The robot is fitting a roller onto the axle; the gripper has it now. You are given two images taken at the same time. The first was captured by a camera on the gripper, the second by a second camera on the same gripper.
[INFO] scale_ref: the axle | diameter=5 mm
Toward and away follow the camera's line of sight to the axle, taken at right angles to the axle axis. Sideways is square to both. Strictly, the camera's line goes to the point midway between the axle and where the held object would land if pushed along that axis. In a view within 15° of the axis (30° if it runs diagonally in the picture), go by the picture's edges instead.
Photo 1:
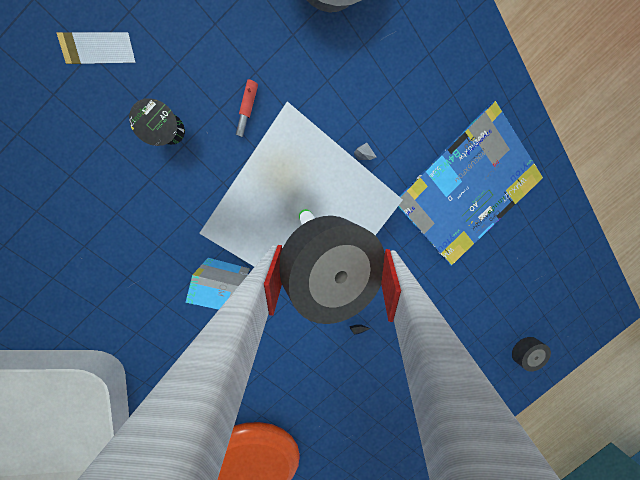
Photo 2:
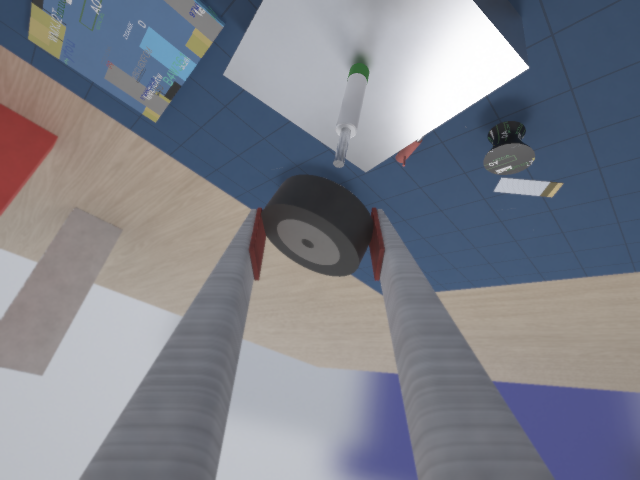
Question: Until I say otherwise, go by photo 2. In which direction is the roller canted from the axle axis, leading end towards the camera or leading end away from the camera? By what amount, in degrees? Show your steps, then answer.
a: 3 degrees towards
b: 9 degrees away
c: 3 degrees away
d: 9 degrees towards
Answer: Leading end at (325, 213)
10 mm back along its center line: (314, 231)
If it were straight, that would be at (320, 234)
The difference has a component of 0.6 px towards the camera
At about 1.25 px/mm, that's 0.6 / 1.25 = 0.5 mm
Its back end leans asin(0.5 / 10) = 3° that way, so its leading end points away from the camera
Final answer: c
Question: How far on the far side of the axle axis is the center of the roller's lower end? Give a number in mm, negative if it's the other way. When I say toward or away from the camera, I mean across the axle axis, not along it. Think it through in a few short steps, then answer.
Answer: Photo 2: leading end at (325, 213), axle at (338, 164)
Photo 1: leading end at (324, 261), axle at (315, 235)
Let g be the gap along the axis, d the offset away from photo 2's camera, and s the offset to the right in photo 2
s ≈ -0.6 mm
In photo 2 it looks 19.8 mm out along the axis: 0.76 g + 0.65 d = 19.8
In photo 1 it looks 12.0 mm out along the axis: 0.26 g - 0.8 d - 0.54 s = 12.0
Solving: g = 30.2 mm, d = -4.8 mm
Final answer: -4.8
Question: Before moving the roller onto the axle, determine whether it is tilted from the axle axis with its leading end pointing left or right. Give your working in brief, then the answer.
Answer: Leading end at (325, 213)
10 mm back along its center line: (314, 231)
If it were straight, that would be at (320, 234)
The difference has a component of 6.7 px left
At about 2.6 px/mm, that's 6.7 / 2.6 = 2.6 mm
Its back end leans asin(2.6 / 10) = 15° that way, so its leading end points right
Final answer: right
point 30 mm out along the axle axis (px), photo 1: (324, 251)
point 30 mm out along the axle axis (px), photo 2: (326, 219)
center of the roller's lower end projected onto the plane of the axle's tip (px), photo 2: (338, 156)
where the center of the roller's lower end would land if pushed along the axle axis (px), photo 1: (315, 243)
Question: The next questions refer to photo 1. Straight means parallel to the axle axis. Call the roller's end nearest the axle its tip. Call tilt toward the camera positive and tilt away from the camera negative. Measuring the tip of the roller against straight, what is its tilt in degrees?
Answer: +10°
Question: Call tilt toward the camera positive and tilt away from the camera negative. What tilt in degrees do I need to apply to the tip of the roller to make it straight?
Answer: -10°
